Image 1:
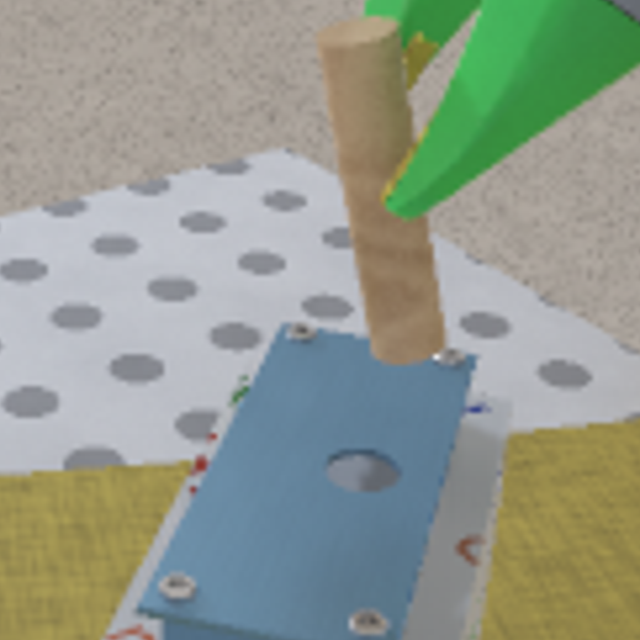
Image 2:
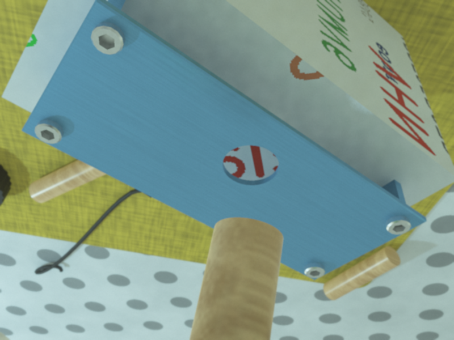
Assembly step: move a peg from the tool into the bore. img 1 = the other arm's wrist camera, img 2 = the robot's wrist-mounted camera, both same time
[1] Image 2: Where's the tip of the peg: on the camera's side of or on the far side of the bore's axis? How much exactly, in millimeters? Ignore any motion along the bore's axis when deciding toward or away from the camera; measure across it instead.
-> 7.1 mm to the camera's side
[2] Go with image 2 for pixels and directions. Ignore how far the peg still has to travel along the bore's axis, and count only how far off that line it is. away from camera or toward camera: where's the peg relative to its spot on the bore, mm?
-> toward camera, 7.1 mm
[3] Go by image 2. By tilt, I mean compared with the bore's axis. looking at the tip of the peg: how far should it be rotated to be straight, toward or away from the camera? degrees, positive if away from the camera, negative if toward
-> +12°
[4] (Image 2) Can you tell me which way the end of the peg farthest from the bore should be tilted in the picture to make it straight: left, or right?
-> Right
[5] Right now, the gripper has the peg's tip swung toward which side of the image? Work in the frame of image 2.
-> Right
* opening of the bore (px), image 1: [362, 469]
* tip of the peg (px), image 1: [409, 344]
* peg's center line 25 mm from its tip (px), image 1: [388, 219]
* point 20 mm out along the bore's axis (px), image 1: [370, 378]
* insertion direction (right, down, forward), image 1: [-0.11, 0.90, 0.42]
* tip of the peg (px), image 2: [248, 233]
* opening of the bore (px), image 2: [250, 166]
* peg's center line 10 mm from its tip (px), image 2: [240, 282]
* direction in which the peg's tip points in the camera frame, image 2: [0.19, -0.83, 0.53]
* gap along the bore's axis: 26.0 mm
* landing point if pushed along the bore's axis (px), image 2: [252, 145]
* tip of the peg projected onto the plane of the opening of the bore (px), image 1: [397, 463]
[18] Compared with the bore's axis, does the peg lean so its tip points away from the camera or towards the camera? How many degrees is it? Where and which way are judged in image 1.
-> 0°
